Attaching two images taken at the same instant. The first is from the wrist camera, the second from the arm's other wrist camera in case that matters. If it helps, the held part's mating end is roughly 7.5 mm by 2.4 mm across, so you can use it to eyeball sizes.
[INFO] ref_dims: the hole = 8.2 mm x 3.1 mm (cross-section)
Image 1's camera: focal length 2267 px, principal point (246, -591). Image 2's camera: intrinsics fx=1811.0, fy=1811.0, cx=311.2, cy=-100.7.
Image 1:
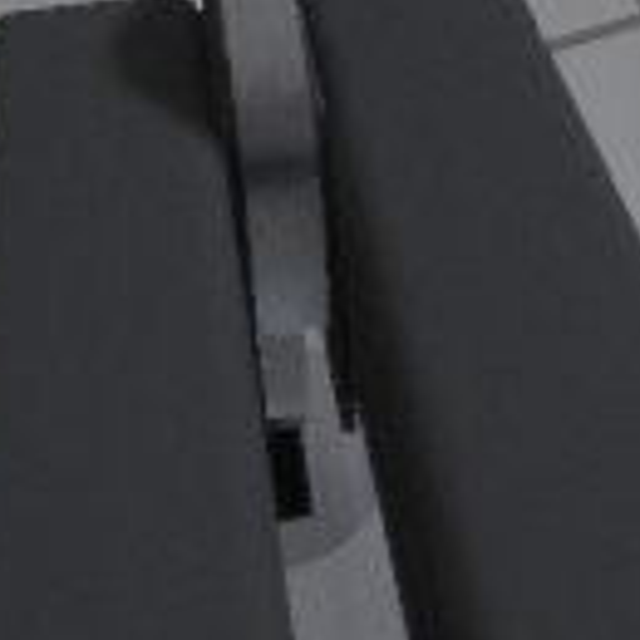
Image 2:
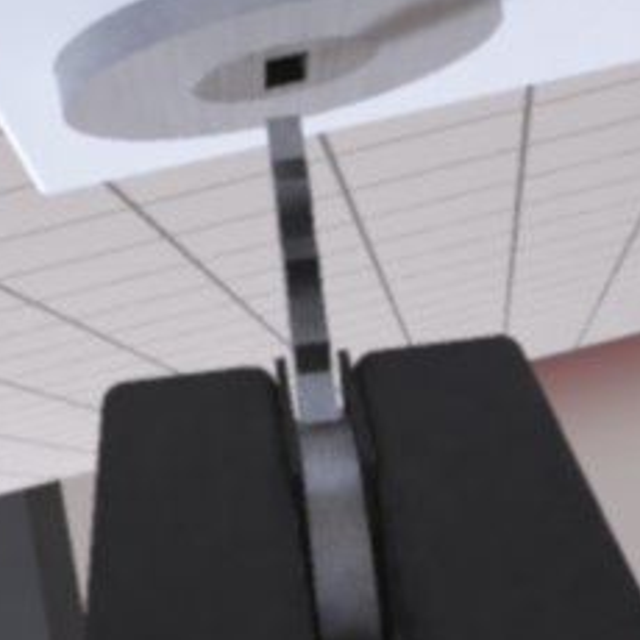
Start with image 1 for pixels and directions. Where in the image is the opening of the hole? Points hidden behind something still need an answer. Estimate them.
(278, 452)
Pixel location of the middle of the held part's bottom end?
(284, 409)
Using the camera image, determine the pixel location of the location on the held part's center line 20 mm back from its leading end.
(271, 219)
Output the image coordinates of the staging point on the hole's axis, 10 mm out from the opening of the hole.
(253, 368)
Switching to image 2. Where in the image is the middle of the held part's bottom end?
(283, 120)
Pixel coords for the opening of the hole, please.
(285, 70)
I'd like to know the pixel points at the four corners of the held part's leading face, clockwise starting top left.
(265, 118), (300, 114), (300, 121), (265, 125)
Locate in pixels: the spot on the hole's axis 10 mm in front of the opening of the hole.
(318, 209)
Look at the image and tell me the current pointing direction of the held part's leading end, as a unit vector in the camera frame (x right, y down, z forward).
[-0.12, -0.93, 0.34]
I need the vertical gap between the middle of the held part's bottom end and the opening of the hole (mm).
3.2
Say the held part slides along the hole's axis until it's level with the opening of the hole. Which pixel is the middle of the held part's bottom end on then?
(272, 76)
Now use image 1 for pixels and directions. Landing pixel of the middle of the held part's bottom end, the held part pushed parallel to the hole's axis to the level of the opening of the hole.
(291, 436)
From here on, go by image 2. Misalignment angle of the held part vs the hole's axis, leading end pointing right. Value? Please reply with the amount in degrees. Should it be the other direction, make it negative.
6.2
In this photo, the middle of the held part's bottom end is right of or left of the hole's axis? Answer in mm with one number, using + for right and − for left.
-1.0
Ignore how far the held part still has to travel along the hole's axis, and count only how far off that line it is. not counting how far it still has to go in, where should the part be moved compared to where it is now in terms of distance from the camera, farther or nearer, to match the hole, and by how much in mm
nearer, 0.7 mm
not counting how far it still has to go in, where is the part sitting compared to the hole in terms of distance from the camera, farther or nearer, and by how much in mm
farther, 0.7 mm
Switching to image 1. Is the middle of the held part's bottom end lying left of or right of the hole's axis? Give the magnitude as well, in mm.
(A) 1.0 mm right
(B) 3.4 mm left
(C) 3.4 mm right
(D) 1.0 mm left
A
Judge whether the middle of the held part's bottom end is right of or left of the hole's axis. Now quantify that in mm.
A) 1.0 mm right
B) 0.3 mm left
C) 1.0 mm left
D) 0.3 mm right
A
